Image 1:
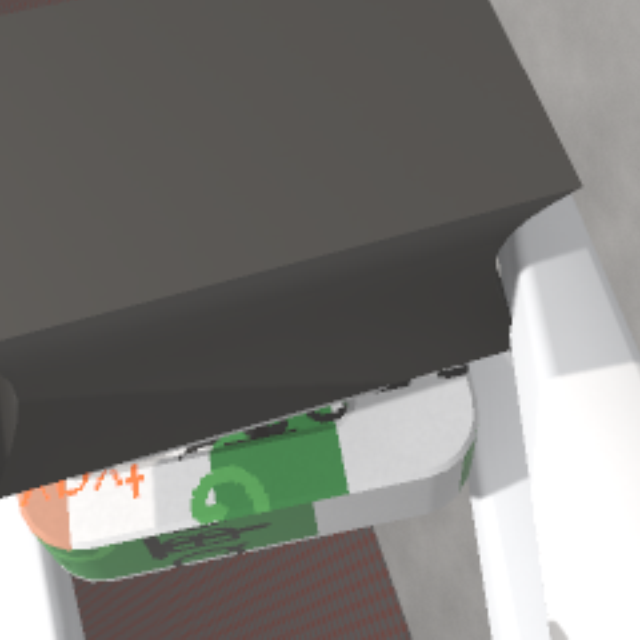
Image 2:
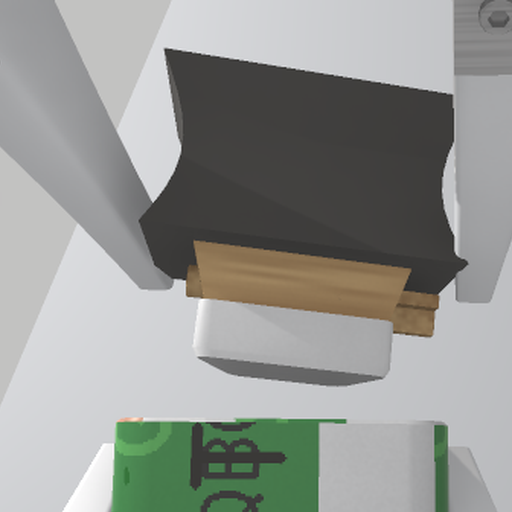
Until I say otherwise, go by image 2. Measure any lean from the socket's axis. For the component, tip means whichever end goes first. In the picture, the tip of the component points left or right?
left
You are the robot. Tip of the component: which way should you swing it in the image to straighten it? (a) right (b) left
a
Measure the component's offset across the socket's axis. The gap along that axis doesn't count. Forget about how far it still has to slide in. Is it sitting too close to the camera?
Yes
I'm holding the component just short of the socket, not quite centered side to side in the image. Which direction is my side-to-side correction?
Leftward.
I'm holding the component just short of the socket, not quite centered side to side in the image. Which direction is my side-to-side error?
Rightward.
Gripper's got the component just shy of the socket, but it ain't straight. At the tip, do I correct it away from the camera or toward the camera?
Away
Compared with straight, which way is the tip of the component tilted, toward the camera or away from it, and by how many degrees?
Toward the camera, 2.5°
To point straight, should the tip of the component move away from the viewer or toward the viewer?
away
